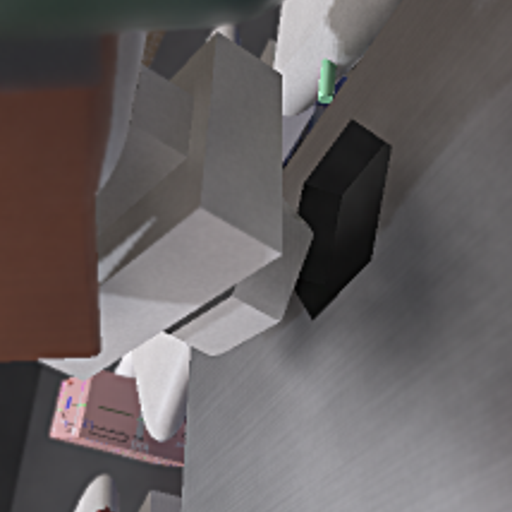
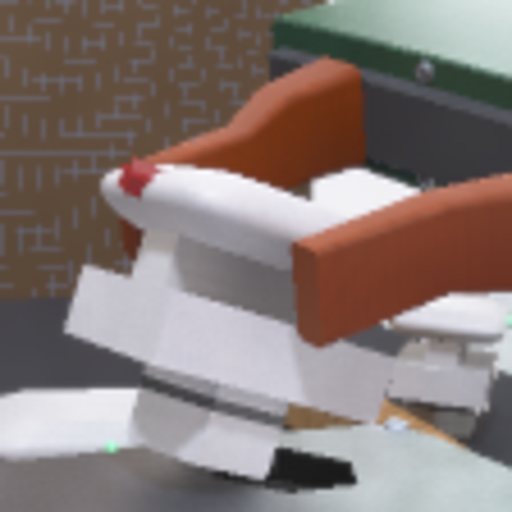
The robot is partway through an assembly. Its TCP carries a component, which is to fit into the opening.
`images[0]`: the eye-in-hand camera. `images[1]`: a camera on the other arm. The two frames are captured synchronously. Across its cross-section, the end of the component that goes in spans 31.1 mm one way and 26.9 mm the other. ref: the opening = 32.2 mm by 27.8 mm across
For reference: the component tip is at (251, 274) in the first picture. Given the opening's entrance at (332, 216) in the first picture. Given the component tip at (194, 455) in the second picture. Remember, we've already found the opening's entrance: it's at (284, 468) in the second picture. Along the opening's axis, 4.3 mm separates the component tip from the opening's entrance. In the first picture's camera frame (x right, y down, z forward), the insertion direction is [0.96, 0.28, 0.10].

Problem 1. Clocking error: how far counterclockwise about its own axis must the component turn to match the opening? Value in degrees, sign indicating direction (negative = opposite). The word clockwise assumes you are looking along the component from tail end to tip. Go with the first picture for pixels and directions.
1
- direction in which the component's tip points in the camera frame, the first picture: [0.84, 0.46, 0.29]
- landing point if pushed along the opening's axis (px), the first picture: (274, 281)
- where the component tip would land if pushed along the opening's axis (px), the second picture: (193, 477)
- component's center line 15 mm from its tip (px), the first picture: (181, 235)

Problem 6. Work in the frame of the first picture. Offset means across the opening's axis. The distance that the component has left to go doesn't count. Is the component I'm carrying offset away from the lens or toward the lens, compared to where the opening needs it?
It's offset away from the lens.
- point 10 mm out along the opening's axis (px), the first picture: (271, 198)
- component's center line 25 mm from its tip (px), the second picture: (233, 328)
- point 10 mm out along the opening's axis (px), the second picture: (288, 419)

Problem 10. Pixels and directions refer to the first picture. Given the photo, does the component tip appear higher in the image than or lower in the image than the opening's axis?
lower

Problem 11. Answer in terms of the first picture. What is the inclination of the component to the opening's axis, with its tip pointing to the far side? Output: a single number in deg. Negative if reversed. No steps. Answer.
11

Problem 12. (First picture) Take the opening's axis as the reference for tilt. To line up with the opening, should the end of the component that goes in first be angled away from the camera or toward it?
toward
